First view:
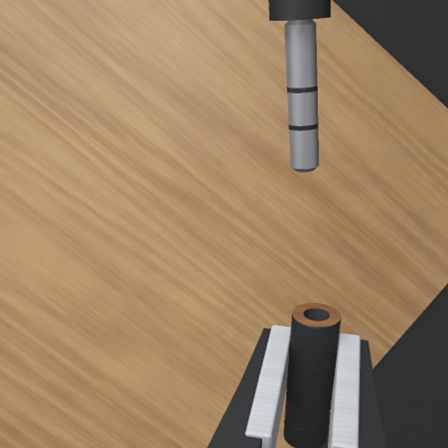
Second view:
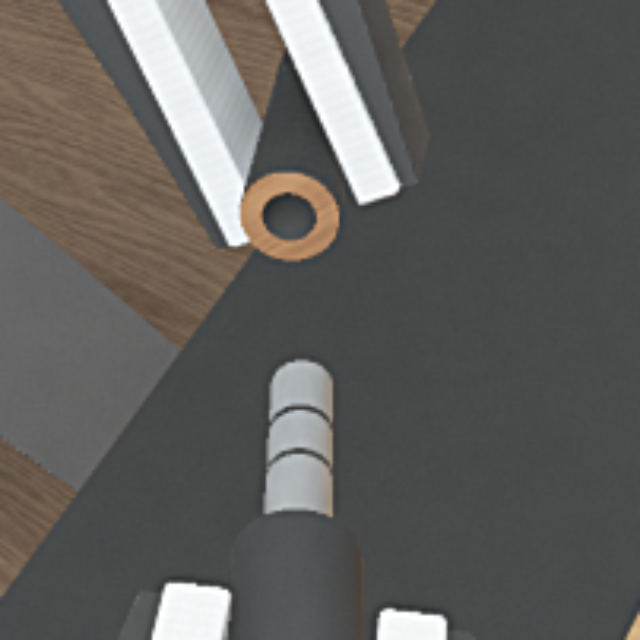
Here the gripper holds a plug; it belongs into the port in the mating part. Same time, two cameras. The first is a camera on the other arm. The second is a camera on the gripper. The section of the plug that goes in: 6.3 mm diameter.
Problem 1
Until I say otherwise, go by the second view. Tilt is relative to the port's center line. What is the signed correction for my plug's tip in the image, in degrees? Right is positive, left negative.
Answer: 5°

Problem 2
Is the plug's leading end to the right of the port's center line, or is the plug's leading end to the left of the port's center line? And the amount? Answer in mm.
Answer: right, 5.3 mm

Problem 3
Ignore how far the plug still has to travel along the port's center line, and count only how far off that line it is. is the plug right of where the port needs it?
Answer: yes

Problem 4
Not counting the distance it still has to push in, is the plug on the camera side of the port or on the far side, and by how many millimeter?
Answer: On the camera side, 2.1 mm.

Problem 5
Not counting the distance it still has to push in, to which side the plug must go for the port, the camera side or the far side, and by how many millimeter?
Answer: To the far side, 2.1 mm.

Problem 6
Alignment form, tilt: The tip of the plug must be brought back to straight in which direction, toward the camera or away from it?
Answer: The tip must be brought back 3° toward the camera.

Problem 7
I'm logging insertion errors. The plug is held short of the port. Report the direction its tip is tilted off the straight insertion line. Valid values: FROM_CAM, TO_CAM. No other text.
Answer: FROM_CAM
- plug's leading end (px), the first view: [304, 169]
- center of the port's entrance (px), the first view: [316, 314]
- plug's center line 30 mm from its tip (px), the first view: [300, 19]
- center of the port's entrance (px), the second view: [289, 216]
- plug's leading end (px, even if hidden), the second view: [302, 381]
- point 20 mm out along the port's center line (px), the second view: [267, 307]
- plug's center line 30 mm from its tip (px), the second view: [296, 561]
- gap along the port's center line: 35.2 mm
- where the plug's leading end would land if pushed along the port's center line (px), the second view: [336, 211]
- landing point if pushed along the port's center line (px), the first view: [294, 309]

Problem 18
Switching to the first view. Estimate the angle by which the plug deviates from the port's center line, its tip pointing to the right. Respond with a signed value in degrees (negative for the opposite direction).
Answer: 6

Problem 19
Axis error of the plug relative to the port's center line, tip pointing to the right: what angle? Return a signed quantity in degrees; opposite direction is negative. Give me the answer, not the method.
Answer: 6
